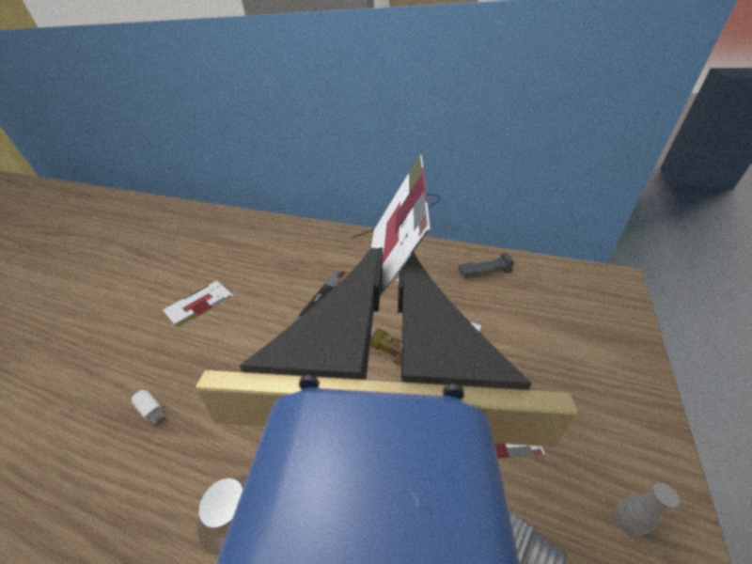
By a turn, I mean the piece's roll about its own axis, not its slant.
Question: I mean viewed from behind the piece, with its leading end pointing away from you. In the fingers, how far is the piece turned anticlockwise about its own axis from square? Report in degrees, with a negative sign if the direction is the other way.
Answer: -28

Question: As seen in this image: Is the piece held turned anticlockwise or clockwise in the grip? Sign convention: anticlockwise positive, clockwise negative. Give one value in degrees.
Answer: -28
